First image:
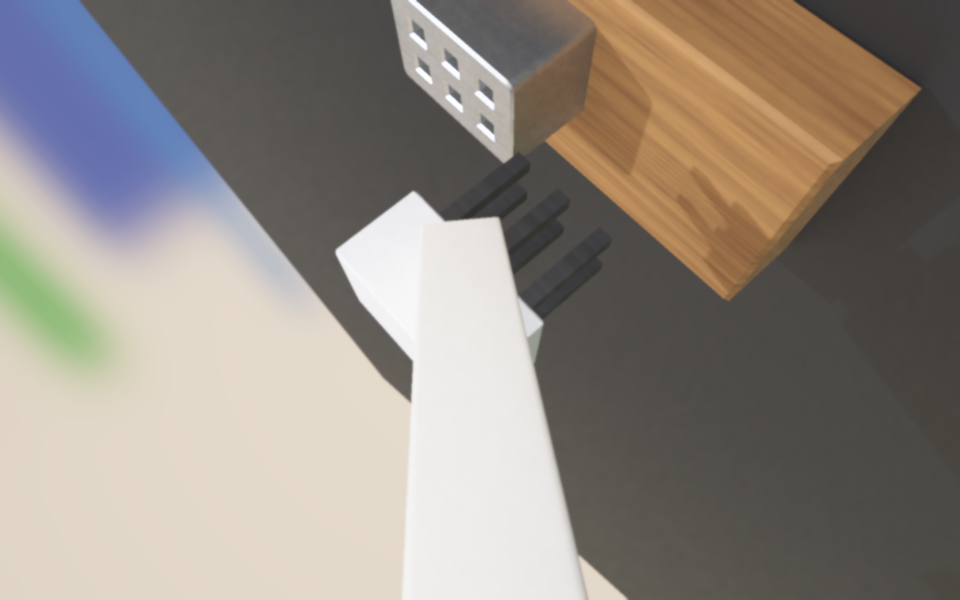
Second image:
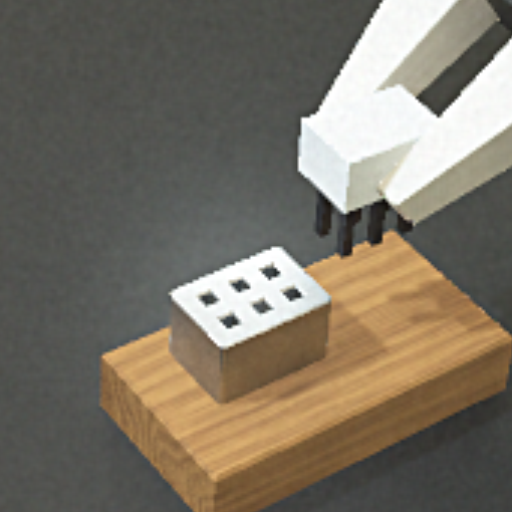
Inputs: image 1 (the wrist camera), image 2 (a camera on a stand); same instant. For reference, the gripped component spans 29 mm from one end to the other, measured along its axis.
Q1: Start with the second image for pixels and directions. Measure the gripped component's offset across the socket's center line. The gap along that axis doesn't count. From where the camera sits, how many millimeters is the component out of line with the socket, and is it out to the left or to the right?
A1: 22.5 mm, to the right

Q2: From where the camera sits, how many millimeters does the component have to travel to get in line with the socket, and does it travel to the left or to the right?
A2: 22.5 mm, to the left

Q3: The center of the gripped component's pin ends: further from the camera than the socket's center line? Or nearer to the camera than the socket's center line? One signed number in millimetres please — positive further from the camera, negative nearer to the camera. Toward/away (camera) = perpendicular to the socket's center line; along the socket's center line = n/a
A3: 18.9

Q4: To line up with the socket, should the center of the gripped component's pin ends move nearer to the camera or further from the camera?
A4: nearer

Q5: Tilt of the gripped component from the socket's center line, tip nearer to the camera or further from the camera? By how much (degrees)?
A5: 0°
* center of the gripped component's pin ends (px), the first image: (560, 212)
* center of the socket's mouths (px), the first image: (451, 79)
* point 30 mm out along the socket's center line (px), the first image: (299, 189)
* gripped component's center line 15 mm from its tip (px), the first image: (483, 275)
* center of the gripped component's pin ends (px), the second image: (363, 231)
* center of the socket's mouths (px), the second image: (251, 294)
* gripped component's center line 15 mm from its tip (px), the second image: (369, 176)
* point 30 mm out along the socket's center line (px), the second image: (258, 183)
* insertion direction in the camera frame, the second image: [-0.06, 0.75, 0.66]
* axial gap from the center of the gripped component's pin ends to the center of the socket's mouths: 4.3 mm
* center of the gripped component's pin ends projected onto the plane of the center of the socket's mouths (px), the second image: (361, 246)
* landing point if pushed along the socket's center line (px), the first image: (581, 195)
